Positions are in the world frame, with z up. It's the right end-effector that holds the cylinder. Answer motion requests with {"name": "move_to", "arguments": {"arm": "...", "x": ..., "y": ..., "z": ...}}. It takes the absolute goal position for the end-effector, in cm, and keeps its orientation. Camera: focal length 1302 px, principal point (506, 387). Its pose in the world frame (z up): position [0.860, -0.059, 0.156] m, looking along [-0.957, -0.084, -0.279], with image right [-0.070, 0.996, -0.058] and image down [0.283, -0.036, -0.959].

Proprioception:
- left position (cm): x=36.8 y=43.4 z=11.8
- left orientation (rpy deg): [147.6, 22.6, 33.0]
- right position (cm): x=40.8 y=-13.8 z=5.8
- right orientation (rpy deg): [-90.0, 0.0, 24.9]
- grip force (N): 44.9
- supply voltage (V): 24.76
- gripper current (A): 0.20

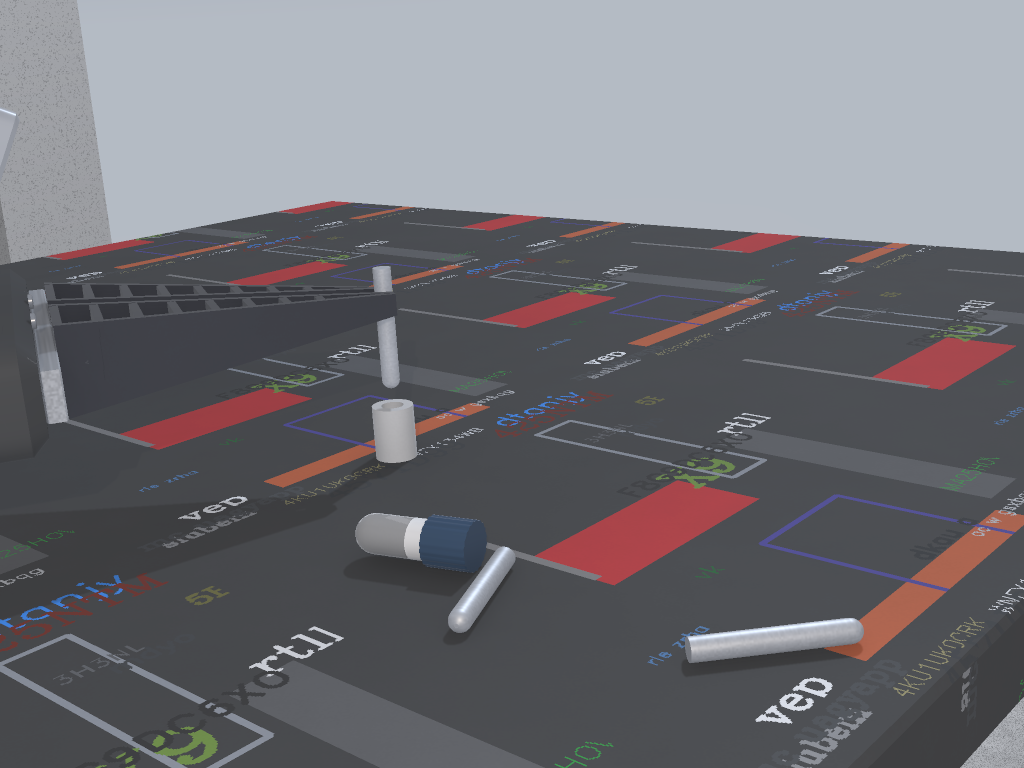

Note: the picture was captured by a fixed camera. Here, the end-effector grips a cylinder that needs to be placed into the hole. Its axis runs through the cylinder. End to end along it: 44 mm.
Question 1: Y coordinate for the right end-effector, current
-13.8
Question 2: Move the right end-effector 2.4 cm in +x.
{"name": "move_to", "arguments": {"arm": "right", "x": 43.2, "y": -13.8, "z": 5.8}}
